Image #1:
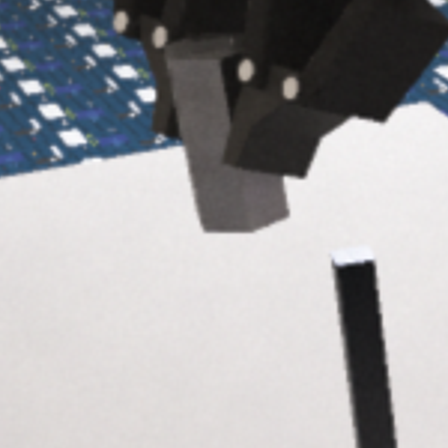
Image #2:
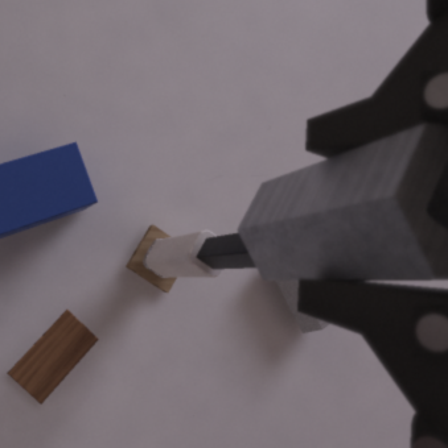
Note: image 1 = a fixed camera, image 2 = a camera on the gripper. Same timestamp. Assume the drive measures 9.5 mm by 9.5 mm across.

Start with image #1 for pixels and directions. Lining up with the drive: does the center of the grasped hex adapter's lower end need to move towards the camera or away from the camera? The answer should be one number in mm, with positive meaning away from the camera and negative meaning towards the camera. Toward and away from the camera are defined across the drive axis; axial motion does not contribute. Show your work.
Image #1: leading end at (243, 217), drive at (352, 255)
Image #2: leading end at (286, 232), drive at (342, 240)
Let g be the gap along the axis, d the offset away from image #1's camera, and s the offset to the right in image #1
s ≈ -23.8 mm
In image #1 it looks 11.2 mm out along the axis: 0.93 g + 0.37 d + 0.01 s = 11.2
In image #2 it looks -2.7 mm across the axis (down is positive): -0.72 d + 0.7 s = -2.7
Solving: g = 20.0 mm, d = -19.4 mm
Final answer: 19.4

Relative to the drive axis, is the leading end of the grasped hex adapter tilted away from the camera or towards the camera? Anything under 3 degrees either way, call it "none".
none

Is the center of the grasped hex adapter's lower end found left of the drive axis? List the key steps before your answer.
Leading end at (243, 217), drive at (352, 255)
Gap along the axis ≈ 19.9 mm
Pushed straight on, it lands at (255, 296)
Its miss has a component of 101.3 px left
Scale that way ≈ 4.26 px/mm
Offset = 101.3 / 4.26 = 23.8 mm
Final answer: Yes

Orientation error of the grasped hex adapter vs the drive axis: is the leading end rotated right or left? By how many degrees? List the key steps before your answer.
Leading end at (243, 217)
30 mm back along its center line: (220, 91)
If it were straight, that would be at (224, 91)
The difference has a component of 4.3 px left
At about 4.65 px/mm, that's 4.3 / 4.65 = 0.9 mm
Its rear end leans asin(0.9 / 30) = 2° that way, so its leading end points right
Final answer: Right, 2 degrees

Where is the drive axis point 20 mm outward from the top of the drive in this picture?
(342, 178)

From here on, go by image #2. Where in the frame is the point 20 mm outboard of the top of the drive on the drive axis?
(405, 234)

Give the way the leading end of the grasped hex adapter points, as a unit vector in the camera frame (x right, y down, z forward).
[-0.29, 0.12, 0.95]

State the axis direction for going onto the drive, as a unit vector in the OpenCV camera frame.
[-0.32, 0.11, 0.94]

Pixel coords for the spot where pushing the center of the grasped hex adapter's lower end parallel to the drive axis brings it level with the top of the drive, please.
(237, 239)

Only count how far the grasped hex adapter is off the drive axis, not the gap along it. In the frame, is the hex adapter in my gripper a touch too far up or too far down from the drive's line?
up
